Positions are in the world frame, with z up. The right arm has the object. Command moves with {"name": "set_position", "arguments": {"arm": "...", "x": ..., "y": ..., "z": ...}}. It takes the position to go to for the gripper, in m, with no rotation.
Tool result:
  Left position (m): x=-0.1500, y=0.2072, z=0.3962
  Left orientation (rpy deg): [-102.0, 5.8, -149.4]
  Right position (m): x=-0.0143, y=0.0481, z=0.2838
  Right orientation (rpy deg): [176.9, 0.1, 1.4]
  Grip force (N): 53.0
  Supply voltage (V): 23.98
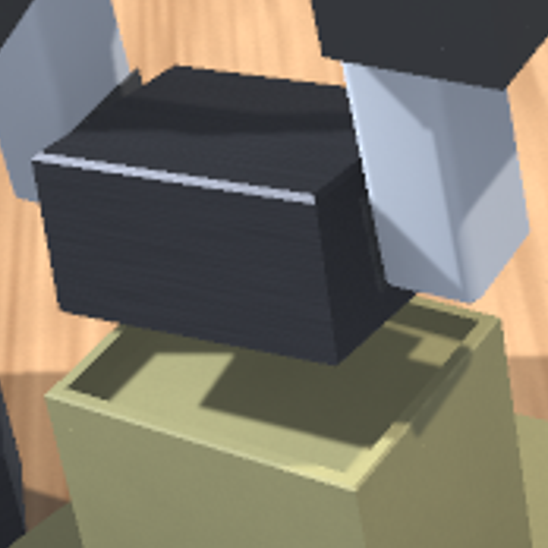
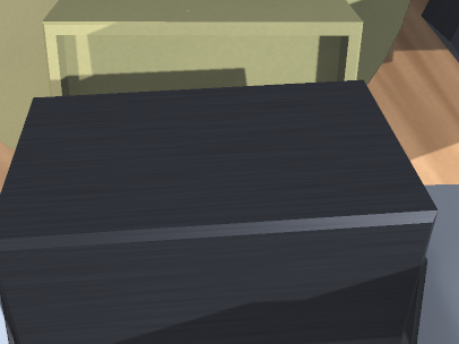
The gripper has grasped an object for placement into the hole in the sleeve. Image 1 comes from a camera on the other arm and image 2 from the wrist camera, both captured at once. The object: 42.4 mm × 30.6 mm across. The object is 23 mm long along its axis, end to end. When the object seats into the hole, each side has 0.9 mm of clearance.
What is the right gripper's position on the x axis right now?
-0.0143
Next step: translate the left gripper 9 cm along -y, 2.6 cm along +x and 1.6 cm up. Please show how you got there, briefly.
Now at x=-0.1500, y=0.2072, z=0.3962
Move by x=0.0260, y=-0.0900, z=0.0160
x: -0.1500 + 0.0260 = -0.1240
y: 0.2072 - 0.0900 = 0.1172
z: 0.3962 + 0.0160 = 0.4122
Answer: {"name": "set_position", "arguments": {"arm": "left", "x": -0.1240, "y": 0.1172, "z": 0.4122}}
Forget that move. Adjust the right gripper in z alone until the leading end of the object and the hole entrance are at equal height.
{"name": "set_position", "arguments": {"arm": "right", "x": -0.0143, "y": 0.0481, "z": 0.2731}}
